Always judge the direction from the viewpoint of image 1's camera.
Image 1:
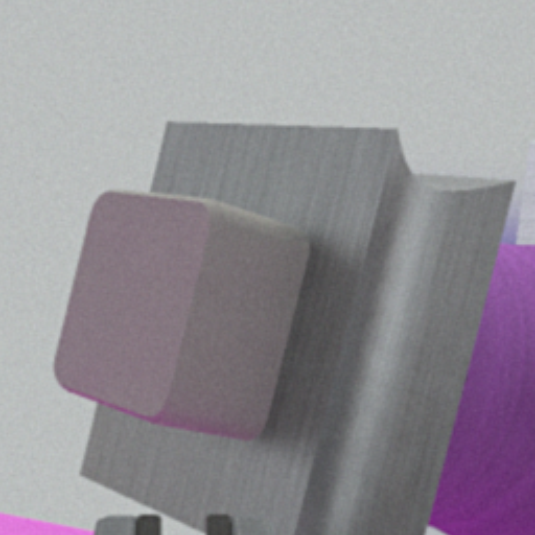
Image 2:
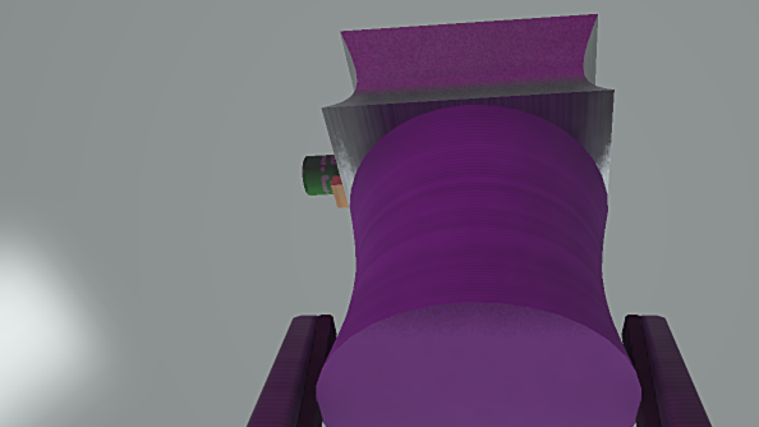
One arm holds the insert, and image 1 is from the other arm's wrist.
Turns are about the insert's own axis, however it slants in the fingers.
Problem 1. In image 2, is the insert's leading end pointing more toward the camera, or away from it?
away
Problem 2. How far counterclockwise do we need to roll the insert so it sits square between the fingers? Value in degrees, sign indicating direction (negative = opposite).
4
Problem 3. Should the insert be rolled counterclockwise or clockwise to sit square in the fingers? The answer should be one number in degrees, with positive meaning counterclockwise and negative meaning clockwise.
4
